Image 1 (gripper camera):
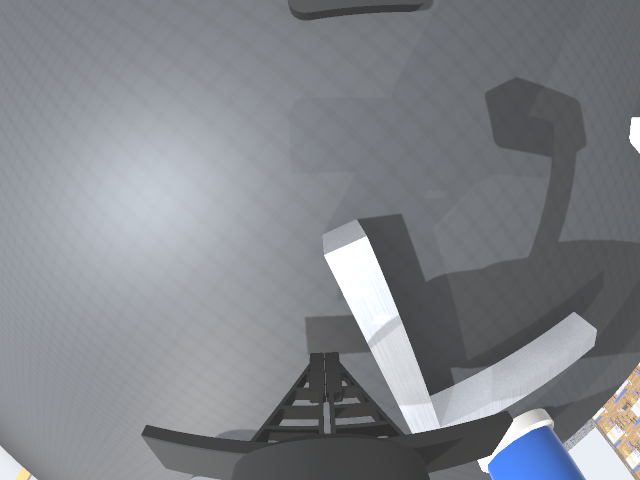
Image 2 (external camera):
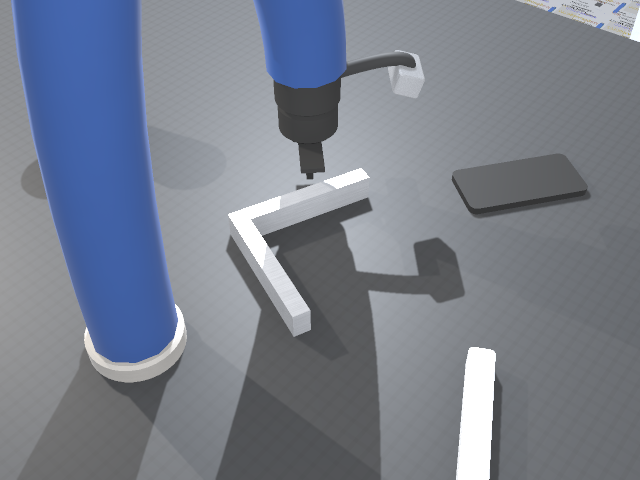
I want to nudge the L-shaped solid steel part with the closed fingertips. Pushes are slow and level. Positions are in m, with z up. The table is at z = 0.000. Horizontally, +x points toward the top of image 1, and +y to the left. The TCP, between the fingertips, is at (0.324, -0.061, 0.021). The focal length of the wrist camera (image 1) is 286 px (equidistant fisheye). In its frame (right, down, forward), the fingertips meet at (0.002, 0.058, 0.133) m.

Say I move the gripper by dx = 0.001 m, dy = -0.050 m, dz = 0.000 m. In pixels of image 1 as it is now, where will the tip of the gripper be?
(421, 350)

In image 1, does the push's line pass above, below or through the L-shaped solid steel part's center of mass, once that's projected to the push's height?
Above it

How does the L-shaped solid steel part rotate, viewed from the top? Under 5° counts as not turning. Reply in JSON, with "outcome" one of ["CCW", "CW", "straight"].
{"outcome": "CW"}
